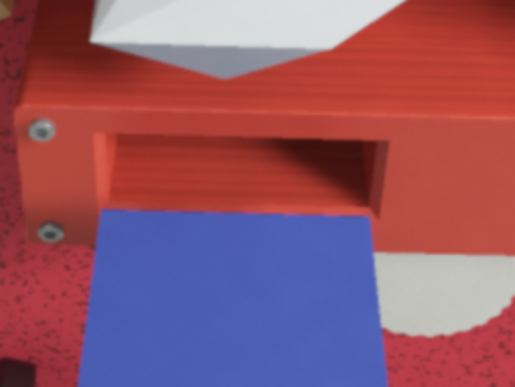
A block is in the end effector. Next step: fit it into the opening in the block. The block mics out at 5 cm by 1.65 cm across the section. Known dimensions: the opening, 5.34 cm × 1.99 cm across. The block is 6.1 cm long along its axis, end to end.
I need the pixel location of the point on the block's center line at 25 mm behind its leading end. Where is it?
(232, 362)

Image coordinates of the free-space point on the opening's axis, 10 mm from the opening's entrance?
(239, 220)

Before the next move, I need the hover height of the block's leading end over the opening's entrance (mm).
13 mm

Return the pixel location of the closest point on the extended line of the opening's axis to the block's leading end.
(239, 235)

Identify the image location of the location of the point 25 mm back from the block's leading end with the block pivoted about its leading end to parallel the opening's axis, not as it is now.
(232, 362)

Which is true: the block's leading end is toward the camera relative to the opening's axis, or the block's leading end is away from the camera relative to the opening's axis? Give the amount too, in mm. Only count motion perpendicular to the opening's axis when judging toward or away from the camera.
away, 1 mm

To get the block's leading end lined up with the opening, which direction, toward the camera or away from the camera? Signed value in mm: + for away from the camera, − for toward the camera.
-1

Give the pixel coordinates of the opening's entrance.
(240, 178)

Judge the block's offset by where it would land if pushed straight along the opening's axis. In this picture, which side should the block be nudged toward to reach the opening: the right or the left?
It should be nudged toward the right.

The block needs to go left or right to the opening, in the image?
Right

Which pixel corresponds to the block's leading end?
(234, 239)

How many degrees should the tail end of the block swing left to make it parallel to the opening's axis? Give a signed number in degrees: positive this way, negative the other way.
0

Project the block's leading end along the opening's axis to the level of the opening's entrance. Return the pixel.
(235, 182)

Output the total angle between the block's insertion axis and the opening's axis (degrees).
0°
